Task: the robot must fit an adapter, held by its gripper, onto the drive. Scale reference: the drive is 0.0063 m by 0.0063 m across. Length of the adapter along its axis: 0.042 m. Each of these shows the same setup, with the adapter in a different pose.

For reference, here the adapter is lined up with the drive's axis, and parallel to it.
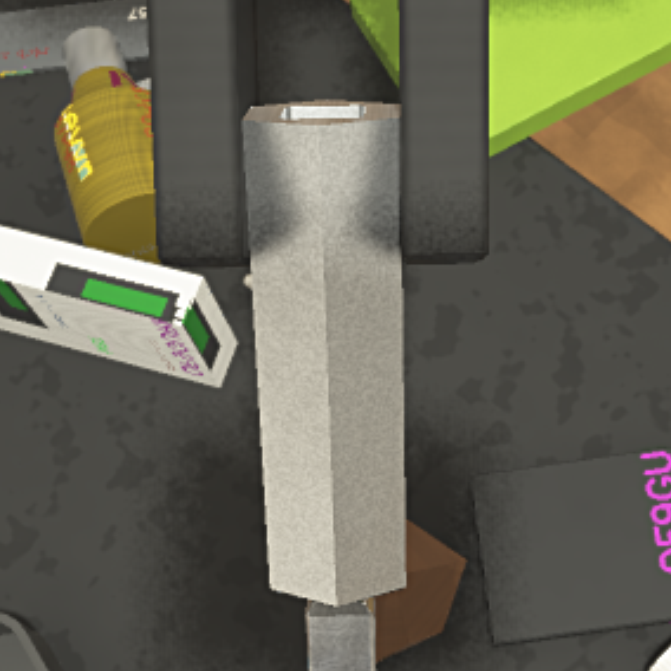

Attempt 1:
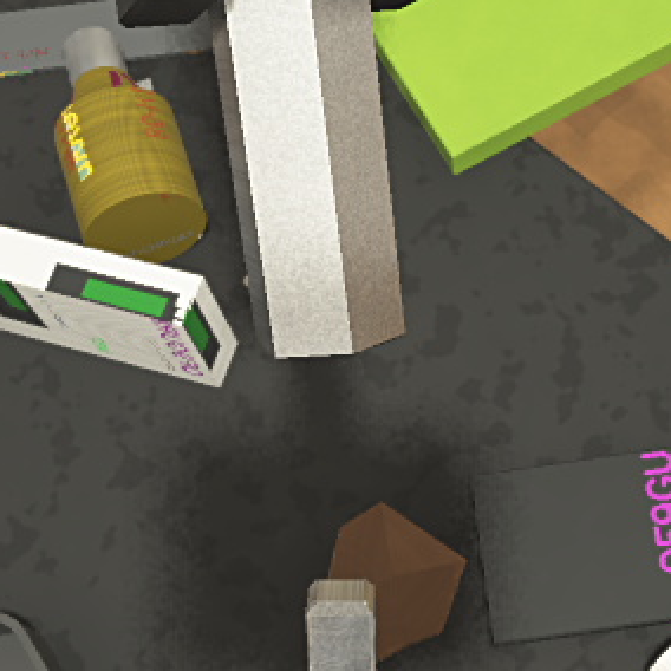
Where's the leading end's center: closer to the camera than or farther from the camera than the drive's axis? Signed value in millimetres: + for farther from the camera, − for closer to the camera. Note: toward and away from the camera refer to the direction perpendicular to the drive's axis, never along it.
+8.6

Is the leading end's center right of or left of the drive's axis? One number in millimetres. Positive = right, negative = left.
-0.1

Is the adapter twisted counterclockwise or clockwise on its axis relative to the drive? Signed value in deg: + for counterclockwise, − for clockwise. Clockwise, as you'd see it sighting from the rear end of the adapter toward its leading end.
+19

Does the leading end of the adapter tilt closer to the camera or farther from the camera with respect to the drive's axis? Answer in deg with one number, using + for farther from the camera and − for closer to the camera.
-3

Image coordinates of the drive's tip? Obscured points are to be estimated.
(340, 590)

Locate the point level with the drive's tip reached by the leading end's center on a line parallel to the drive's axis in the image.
(338, 550)

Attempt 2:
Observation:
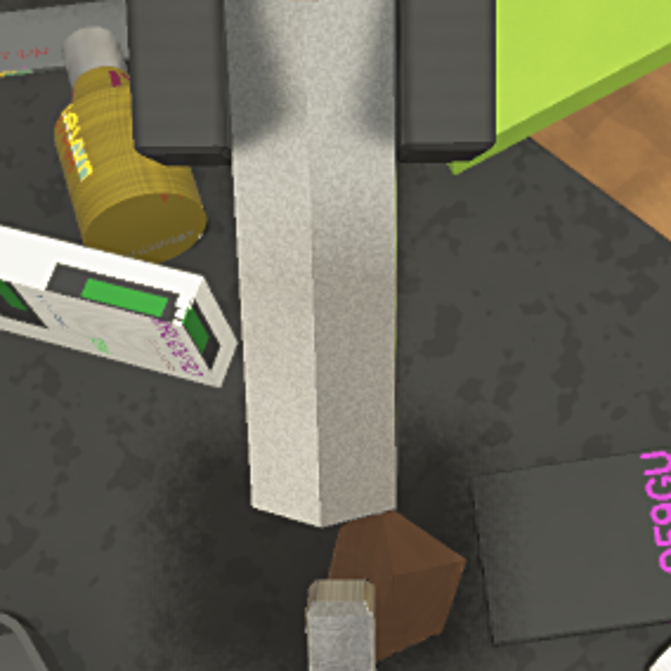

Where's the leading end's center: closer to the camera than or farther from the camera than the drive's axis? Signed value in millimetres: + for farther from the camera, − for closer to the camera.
-2.8

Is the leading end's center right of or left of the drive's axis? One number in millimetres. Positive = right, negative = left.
-0.9

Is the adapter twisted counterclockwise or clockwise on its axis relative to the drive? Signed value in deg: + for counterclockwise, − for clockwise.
-2

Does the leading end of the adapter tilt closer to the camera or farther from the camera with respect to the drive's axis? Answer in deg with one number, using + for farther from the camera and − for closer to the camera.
+2

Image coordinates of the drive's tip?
(340, 590)

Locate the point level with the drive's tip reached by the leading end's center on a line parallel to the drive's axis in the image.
(331, 604)

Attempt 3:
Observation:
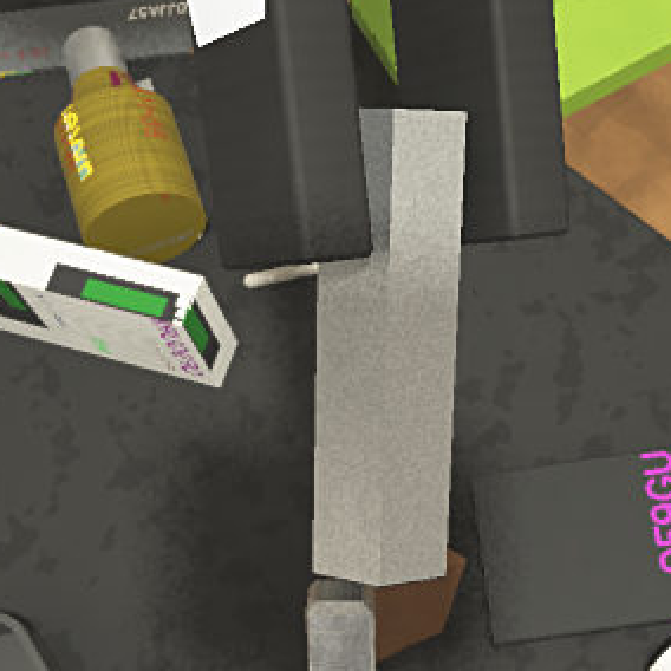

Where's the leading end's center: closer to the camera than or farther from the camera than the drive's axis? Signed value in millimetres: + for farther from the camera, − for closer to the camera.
+2.7

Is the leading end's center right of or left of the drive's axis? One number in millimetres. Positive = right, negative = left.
+3.8

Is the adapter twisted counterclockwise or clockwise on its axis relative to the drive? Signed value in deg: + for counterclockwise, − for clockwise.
+1

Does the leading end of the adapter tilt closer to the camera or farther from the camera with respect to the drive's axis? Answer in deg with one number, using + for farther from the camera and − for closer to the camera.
-9

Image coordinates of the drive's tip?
(340, 590)

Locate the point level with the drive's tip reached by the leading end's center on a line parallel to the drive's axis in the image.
(379, 576)

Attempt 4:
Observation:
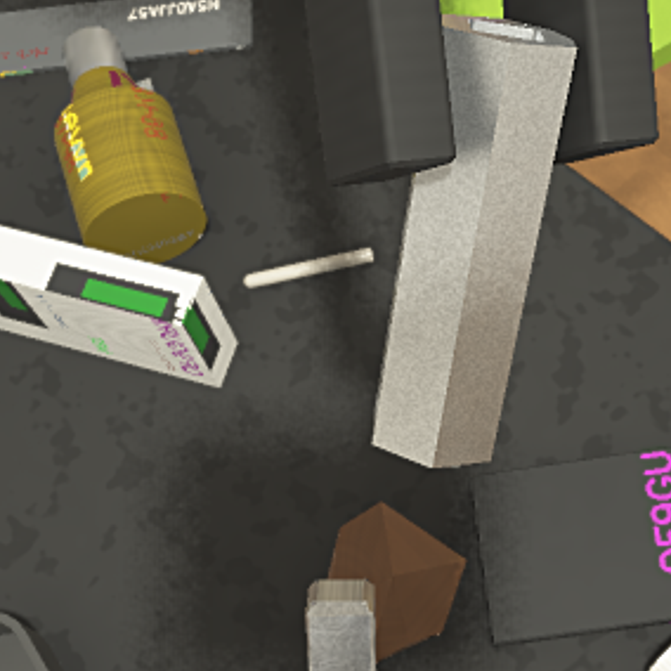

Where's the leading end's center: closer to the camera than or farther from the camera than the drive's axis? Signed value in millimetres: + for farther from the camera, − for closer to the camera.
+20.3

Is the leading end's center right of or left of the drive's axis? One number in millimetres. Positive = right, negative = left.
+9.4

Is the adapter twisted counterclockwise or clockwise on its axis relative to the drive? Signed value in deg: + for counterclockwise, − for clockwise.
0

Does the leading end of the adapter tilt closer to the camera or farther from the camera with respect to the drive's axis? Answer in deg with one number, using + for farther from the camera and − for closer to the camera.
+4

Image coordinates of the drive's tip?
(340, 590)

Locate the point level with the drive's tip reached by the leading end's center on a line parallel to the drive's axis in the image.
(430, 501)

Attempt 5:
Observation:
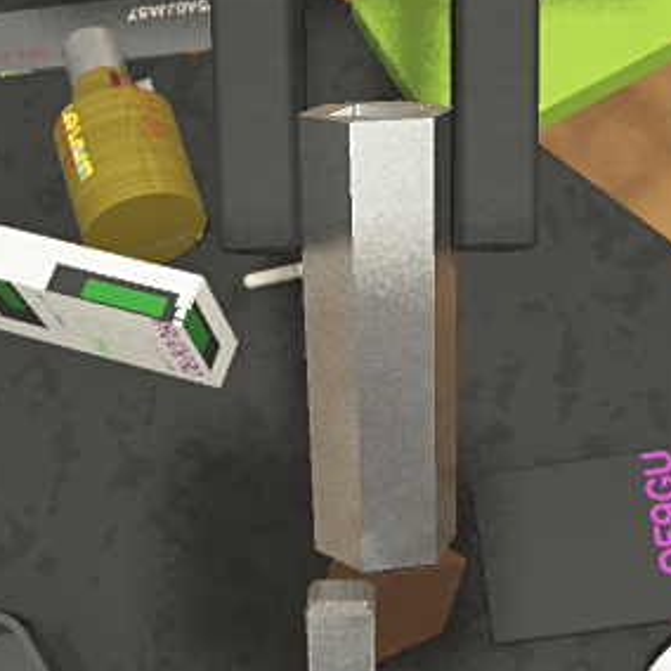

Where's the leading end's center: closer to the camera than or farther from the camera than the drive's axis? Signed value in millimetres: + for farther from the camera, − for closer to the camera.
+8.5

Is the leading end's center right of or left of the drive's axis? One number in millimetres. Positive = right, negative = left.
+4.6

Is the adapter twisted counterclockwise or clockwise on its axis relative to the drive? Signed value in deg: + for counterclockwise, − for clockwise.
-18

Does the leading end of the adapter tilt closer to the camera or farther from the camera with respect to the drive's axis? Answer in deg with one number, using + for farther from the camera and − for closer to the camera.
-1

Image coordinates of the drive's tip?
(340, 590)

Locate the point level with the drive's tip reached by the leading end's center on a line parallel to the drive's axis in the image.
(386, 549)

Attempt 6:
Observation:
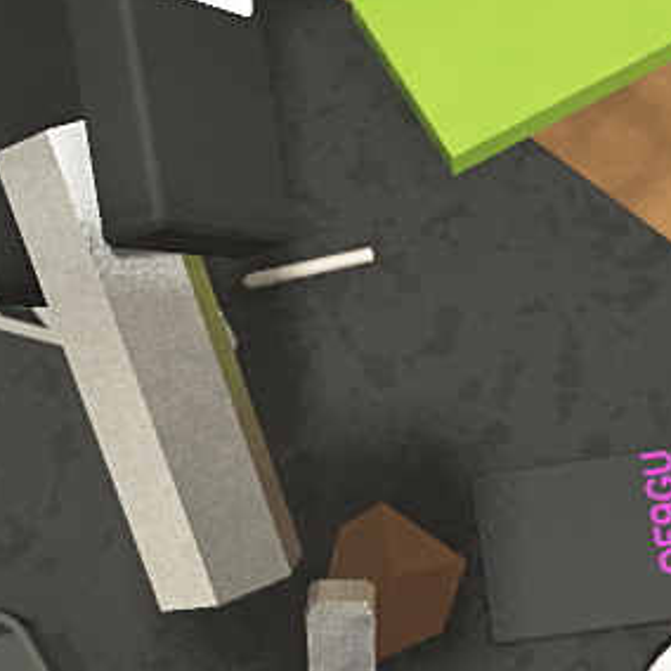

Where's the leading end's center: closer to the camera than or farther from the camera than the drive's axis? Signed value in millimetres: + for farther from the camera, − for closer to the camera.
-2.1

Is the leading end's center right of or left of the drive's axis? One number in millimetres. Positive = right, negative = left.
-9.9

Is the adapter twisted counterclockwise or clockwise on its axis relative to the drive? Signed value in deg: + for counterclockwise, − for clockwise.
-2

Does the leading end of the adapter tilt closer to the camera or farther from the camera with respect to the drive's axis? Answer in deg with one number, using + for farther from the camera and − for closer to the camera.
-13

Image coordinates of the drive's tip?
(340, 590)

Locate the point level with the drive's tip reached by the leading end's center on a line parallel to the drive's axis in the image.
(236, 607)

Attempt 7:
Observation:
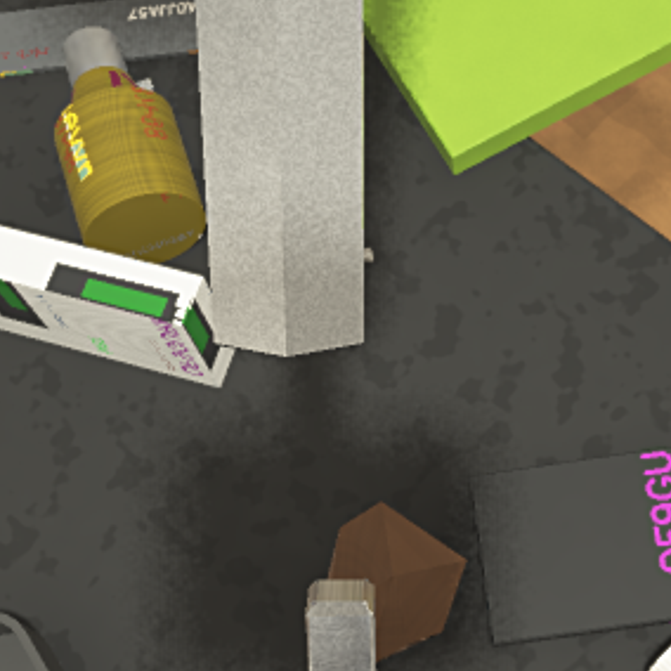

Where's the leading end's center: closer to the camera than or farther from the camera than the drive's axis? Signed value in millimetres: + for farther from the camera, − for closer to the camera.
-1.5

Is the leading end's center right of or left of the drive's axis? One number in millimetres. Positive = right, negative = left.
-3.4

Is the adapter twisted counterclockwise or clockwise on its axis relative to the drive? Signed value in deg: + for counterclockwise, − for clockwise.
+1

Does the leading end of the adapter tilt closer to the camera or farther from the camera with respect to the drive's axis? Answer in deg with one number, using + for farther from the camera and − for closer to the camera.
+1

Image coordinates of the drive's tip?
(340, 590)

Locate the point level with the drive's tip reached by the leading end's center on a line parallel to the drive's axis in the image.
(304, 599)
